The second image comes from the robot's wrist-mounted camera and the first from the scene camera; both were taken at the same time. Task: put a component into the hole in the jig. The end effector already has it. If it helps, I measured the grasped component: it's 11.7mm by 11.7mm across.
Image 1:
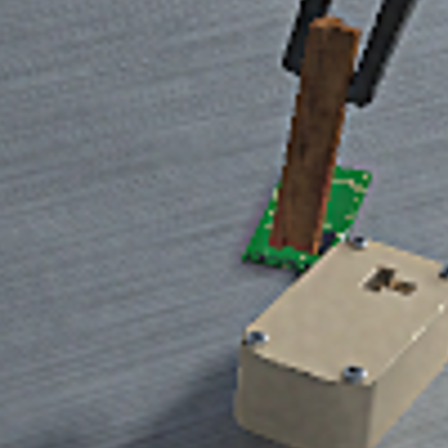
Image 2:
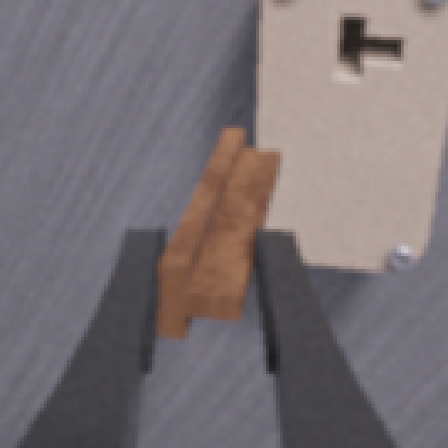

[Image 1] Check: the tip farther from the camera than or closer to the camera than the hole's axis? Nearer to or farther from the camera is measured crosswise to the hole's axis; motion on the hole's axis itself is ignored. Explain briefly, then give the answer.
Image 1: tip at x=296, y=246, hole at x=390, y=283
Image 2: tip at x=252, y=157, hole at x=368, y=50
Let g be the gap along the axis, d the offset away from image 1's camera, and s the offset to the right in image 1
s ≈ -27.2 mm
In image 1 it looks 6.6 mm out along the axis: 0.86 g + 0.51 d + 0.01 s = 6.6
In image 2 it looks 23.8 mm out along the axis: 0.35 g - 0.86 d - 0.37 s = 23.8
Solving: g = 14.1 mm, d = -10.2 mm
Answer: closer
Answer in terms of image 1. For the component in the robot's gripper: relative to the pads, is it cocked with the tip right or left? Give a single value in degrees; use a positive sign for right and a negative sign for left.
9
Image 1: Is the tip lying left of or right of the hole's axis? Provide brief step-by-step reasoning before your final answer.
Tip at x=296, y=246, hole at x=390, y=283
Gap along the axis ≈ 14.2 mm
Pushed straight in, it lands at x=291, y=290
Its miss has a component of 97.4 px left
Scale that way ≈ 3.58 px/mm
Offset = 97.4 / 3.58 = 27.2 mm
Answer: left
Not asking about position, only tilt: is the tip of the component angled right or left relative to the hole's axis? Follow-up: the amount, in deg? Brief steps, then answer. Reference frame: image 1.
Tip at x=296, y=246
50 mm back along its center line: x=329, y=75
If it were straight, that would be at x=313, y=82
The difference has a component of 15.2 px right
At about 3.8 px/mm, that's 15.2 / 3.8 = 4.0 mm
Its tail end leans asin(4.0 / 50) = 5° that way, so its tip points left
Answer: left, 5°
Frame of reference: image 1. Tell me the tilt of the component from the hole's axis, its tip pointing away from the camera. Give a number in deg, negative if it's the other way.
-7
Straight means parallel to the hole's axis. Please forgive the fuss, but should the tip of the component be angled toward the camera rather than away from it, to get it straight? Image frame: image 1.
No
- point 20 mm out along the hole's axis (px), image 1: x=398, y=221
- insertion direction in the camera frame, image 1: [-0.08, 0.84, 0.53]
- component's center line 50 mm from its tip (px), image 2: x=214, y=262
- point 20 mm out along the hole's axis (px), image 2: x=364, y=88
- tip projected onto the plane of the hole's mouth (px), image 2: x=262, y=127
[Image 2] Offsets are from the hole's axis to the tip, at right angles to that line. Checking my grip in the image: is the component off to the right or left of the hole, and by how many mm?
Left, 18.0 mm
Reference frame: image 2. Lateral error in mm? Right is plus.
-18.0 mm
